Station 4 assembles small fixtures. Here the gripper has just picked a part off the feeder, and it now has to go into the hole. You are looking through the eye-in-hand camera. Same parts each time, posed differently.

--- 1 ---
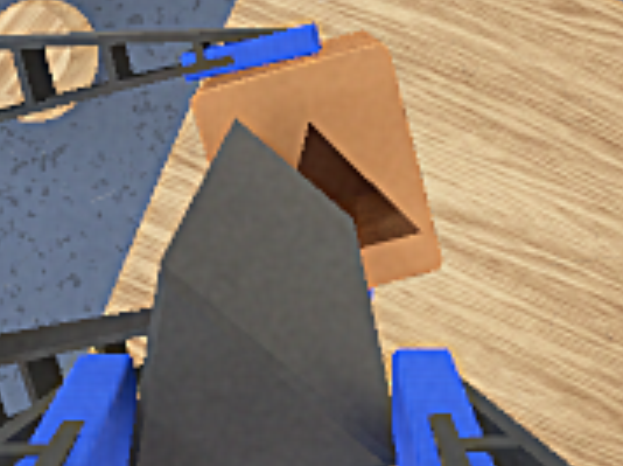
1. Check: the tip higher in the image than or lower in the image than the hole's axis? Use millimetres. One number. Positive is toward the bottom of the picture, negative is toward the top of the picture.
-3.3

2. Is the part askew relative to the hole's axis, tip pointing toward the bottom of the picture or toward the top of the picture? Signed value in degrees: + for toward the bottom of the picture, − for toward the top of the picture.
1

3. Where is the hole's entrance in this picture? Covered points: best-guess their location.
x=333, y=209

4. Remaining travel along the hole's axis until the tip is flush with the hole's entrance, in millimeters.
Hard to tell when looking along the axis: roughly 0 to 18 mm. A look from the side would settle it.

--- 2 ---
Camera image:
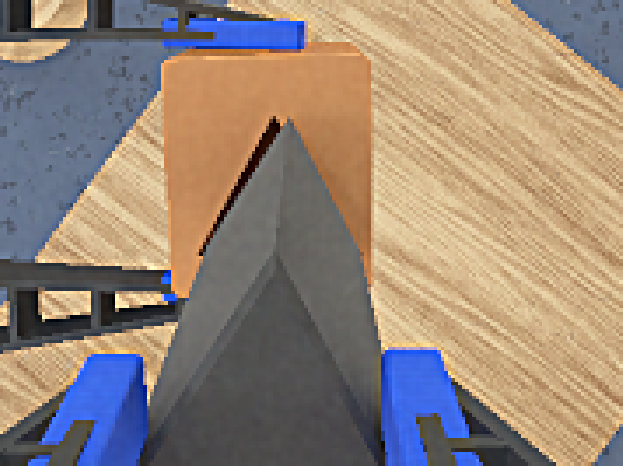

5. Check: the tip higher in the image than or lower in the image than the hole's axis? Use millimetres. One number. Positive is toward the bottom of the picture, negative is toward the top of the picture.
-0.9

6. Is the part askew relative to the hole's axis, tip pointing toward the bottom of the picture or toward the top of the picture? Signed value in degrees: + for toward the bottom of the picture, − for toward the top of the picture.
0

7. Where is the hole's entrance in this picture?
x=276, y=207

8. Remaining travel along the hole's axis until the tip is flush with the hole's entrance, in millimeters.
Hard to tell when looking along the axis: roughly 0 to 13 mm. A look from the side would settle it.

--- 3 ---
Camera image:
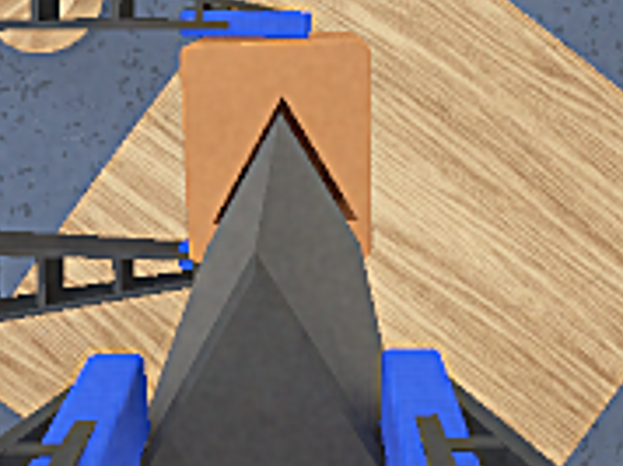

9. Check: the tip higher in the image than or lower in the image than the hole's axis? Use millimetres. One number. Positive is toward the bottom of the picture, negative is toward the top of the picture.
0.0

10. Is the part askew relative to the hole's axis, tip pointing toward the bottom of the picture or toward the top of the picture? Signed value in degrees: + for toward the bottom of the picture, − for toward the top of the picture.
0

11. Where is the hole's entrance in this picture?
x=284, y=180

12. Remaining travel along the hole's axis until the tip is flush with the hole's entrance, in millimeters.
Hard to tell when looking along the axis: roughly 12 to 41 mm. A look from the side would settle it.
